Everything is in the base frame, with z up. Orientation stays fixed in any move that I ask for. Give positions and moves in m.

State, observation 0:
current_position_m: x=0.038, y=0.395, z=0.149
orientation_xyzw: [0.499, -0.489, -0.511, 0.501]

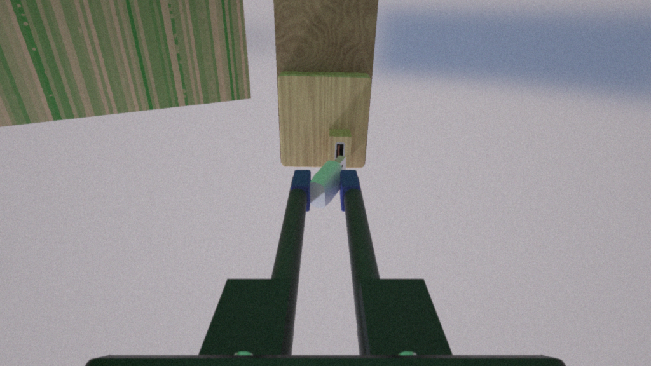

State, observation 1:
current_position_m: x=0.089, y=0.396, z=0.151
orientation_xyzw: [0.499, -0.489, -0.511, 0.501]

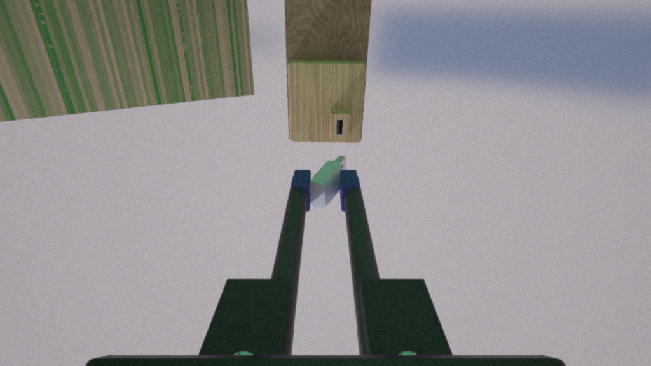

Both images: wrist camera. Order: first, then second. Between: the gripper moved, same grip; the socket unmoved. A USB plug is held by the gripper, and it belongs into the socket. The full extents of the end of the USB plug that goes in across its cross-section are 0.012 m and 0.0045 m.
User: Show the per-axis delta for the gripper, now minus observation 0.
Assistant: x=0.051, y=0.001, z=0.002
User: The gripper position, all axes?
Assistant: x=0.089, y=0.396, z=0.151
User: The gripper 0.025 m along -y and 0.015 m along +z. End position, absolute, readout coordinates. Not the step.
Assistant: x=0.089, y=0.371, z=0.166
